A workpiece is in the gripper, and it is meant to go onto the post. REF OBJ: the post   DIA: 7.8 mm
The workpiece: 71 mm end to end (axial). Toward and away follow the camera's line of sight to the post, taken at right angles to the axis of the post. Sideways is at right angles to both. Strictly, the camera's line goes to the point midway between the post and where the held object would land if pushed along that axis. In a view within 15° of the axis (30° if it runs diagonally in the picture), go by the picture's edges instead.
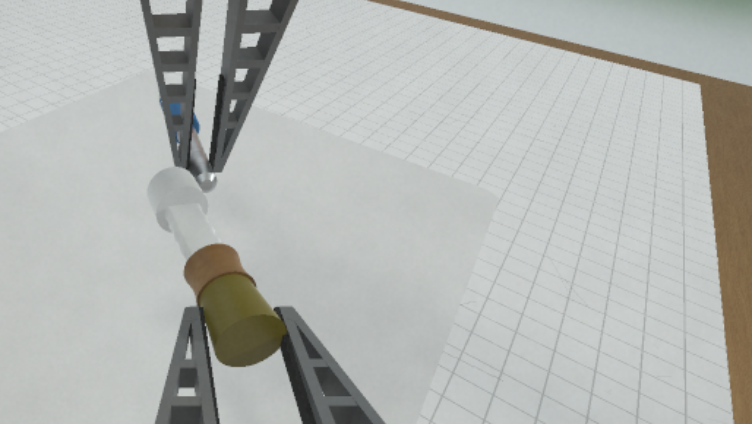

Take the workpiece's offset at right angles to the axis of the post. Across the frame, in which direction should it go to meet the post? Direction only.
right
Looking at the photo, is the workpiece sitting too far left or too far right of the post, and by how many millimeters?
Too far left, 11.5 mm
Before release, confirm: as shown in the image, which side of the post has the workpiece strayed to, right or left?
Left
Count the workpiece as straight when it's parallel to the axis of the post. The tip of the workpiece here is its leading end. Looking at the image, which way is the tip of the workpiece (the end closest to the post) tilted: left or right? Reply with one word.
left
